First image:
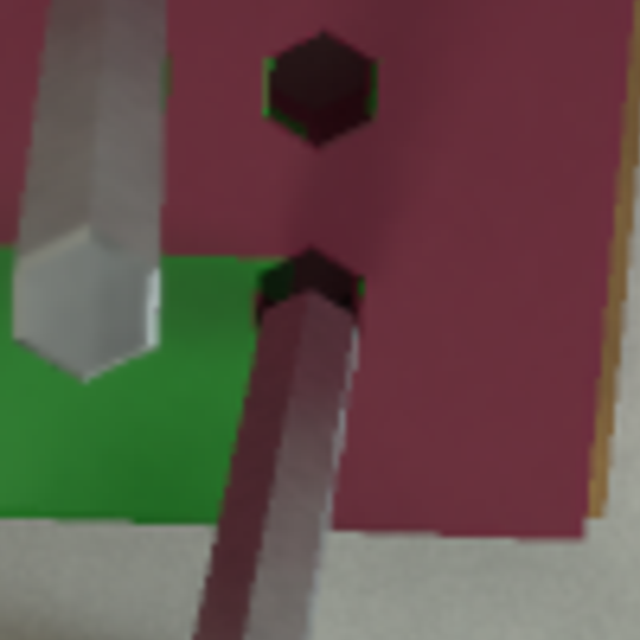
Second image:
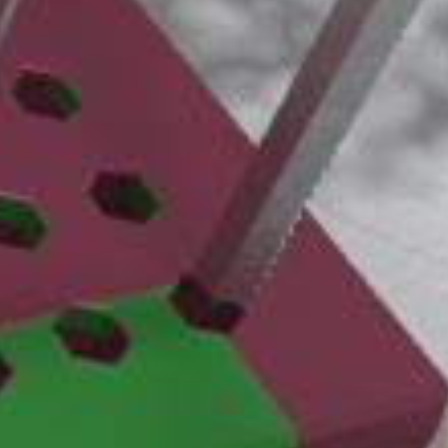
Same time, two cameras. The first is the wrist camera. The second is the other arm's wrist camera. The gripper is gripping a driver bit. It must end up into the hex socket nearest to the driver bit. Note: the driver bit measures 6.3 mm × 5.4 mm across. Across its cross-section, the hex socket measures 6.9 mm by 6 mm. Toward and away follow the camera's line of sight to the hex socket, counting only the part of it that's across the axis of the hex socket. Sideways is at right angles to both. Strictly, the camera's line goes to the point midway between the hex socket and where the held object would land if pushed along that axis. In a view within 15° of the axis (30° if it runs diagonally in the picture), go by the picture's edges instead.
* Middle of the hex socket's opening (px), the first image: (308, 304)
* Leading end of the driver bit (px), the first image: (309, 335)
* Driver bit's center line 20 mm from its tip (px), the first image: (280, 488)
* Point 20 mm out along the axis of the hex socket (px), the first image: (319, 426)
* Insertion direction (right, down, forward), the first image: [-0.02, -0.38, 0.92]
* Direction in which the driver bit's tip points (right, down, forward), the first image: [0.08, -0.45, 0.89]
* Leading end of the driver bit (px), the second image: (225, 278)
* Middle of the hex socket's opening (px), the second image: (205, 303)
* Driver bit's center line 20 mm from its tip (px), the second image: (309, 127)
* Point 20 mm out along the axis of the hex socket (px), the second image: (294, 135)
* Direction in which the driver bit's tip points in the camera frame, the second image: [-0.20, 0.63, 0.75]
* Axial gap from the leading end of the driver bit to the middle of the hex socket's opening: 4 mm
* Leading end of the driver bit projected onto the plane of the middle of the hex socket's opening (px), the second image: (209, 308)
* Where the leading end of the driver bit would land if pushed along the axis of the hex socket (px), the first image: (307, 314)

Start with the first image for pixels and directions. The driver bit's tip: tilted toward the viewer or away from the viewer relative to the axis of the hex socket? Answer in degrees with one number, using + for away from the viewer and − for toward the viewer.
-4.0

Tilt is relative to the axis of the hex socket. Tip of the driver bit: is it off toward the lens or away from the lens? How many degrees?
Toward the lens, 4.0°

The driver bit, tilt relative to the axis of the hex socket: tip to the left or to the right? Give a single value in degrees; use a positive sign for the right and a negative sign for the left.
6.4

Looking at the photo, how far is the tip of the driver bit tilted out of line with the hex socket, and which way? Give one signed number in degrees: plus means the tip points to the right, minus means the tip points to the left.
6.4°
